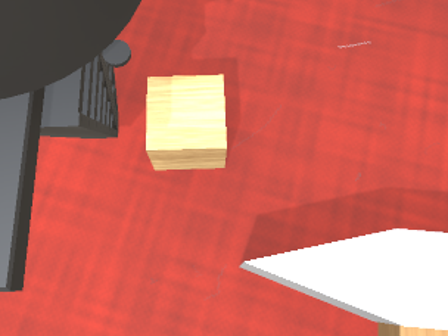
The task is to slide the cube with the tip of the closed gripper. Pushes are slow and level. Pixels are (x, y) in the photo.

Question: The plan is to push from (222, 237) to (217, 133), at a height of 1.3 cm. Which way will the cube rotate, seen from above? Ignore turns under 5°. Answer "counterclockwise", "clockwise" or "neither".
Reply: counterclockwise
